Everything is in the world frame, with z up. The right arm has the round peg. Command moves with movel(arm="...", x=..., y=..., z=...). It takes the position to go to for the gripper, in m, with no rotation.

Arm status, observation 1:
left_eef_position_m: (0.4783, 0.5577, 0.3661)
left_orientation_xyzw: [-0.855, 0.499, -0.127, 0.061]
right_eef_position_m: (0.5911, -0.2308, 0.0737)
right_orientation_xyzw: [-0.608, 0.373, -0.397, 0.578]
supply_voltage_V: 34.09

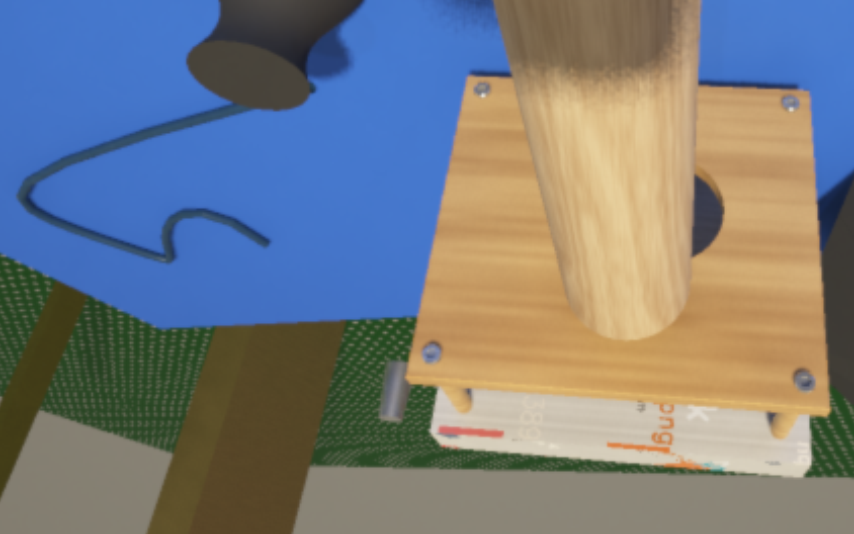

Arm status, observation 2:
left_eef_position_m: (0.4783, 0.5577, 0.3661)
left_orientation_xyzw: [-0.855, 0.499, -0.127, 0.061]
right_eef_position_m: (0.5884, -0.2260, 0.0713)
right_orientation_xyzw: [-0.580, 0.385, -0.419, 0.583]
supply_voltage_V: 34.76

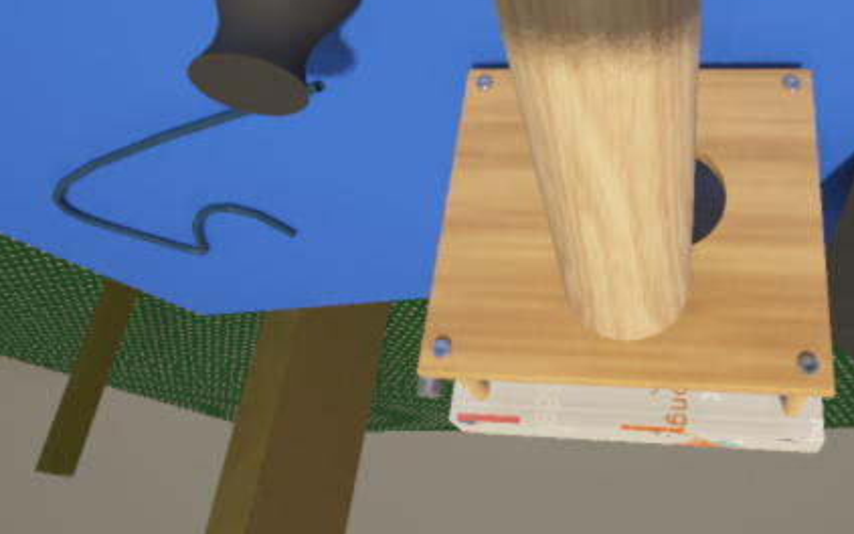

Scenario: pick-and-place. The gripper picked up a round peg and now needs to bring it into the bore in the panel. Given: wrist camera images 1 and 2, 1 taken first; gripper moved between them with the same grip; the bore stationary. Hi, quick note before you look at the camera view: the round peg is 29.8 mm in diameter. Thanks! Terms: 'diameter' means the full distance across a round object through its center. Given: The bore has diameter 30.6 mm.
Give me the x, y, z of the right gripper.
(0.5884, -0.2260, 0.0713)
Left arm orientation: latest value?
[-0.855, 0.499, -0.127, 0.061]
